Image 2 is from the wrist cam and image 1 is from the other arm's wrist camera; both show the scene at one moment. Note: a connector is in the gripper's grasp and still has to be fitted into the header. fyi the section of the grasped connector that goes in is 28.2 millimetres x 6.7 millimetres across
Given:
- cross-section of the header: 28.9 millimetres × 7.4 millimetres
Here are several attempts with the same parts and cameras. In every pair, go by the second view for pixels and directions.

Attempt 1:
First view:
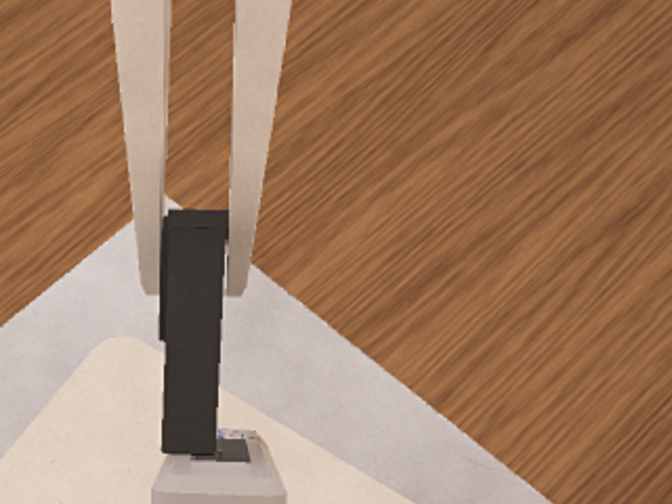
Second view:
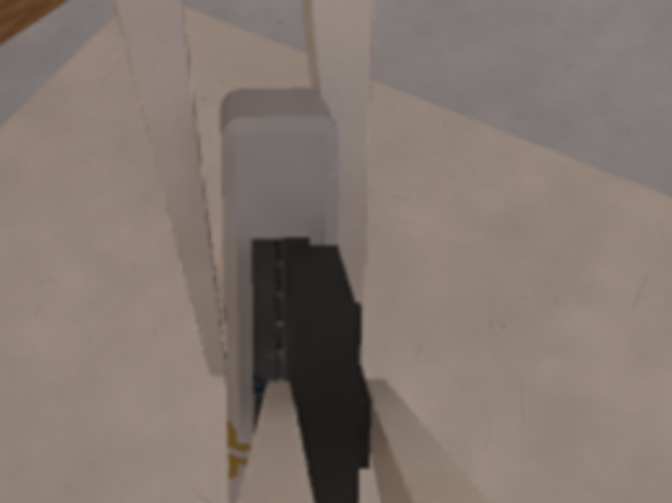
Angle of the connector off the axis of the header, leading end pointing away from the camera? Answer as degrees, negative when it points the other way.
2.7
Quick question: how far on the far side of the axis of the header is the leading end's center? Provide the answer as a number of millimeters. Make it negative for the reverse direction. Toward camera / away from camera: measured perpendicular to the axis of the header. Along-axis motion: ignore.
1
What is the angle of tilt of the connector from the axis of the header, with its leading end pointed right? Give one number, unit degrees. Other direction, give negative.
0.3
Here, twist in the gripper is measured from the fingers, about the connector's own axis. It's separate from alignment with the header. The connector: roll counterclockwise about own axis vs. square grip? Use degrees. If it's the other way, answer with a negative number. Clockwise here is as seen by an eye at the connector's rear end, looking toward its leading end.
0.0
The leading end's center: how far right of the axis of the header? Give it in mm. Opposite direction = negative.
4
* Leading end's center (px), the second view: [311, 348]
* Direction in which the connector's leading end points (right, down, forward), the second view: [0.00, -0.33, 0.94]
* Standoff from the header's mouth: 1 mm

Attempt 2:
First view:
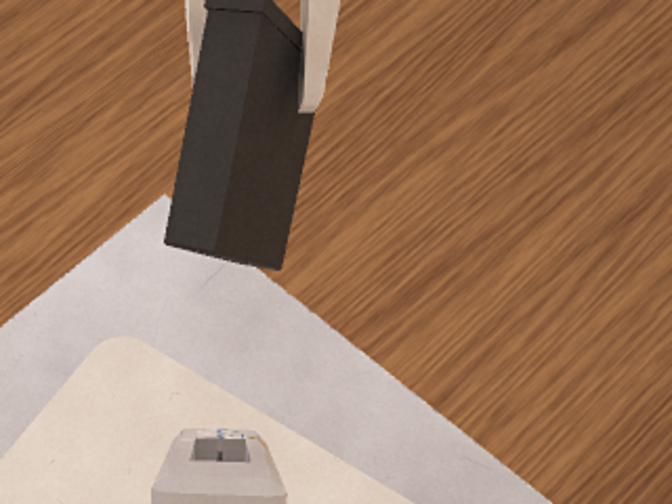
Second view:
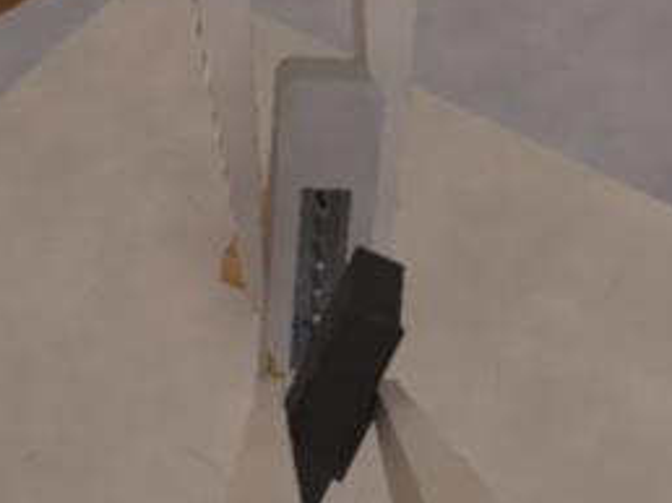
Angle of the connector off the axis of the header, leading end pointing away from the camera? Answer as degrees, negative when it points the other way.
5.4
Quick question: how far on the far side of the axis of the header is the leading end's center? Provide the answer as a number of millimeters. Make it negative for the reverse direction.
0
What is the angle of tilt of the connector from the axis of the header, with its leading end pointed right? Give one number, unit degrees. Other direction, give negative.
8.3
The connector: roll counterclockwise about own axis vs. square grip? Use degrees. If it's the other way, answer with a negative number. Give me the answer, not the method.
-23.6
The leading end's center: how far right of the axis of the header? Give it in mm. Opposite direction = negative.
0
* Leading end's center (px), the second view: [335, 348]
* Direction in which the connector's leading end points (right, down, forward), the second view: [0.14, -0.33, 0.93]
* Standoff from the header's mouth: 25 mm

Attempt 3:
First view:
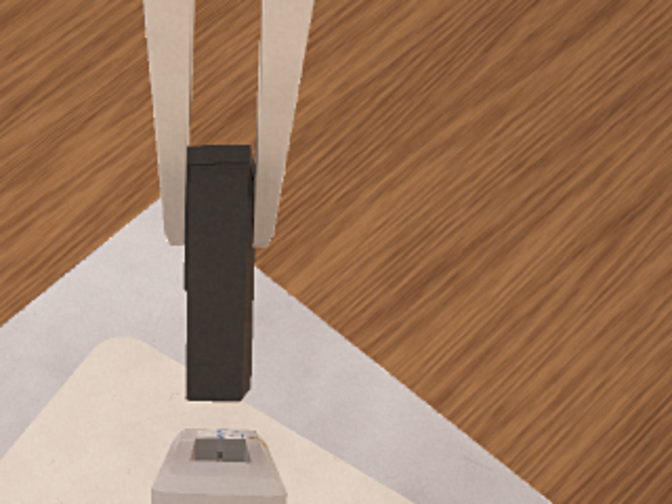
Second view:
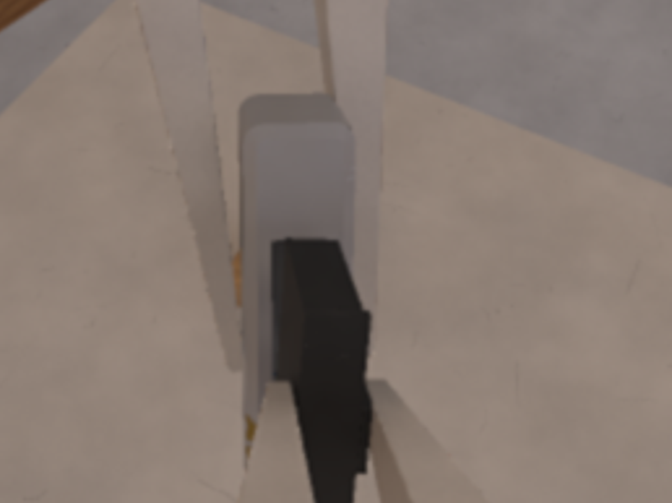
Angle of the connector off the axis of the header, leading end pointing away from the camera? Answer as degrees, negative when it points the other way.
-0.1
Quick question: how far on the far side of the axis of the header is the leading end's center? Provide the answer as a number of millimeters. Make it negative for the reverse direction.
-3
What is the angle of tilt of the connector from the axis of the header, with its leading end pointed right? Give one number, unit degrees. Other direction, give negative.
-0.7
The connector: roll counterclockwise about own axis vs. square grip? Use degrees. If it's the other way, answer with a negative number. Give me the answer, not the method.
-3.8
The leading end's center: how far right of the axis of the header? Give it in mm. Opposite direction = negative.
1
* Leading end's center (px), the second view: [304, 340]
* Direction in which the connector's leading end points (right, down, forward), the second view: [-0.04, -0.39, 0.92]
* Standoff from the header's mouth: 7 mm
